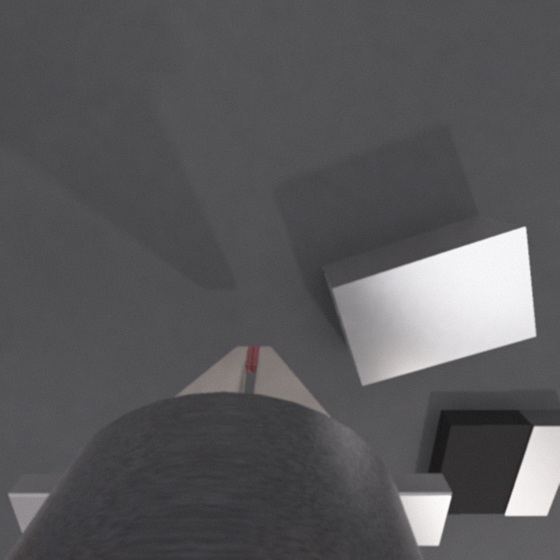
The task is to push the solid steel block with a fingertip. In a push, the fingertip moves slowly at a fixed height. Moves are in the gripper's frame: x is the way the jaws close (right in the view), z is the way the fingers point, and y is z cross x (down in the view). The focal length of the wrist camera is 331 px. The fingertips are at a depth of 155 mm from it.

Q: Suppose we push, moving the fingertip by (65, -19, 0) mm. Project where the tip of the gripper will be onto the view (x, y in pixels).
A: (399, 312)

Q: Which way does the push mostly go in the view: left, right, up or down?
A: right

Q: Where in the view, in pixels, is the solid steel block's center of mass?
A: (421, 298)

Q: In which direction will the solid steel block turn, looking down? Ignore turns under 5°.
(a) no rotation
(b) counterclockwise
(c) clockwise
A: a

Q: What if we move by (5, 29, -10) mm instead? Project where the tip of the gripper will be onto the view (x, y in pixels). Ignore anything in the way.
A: (264, 416)

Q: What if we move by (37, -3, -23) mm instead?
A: (344, 374)

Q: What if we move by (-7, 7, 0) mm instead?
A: (239, 362)

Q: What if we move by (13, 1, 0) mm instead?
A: (281, 351)

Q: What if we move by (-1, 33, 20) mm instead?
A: (255, 383)
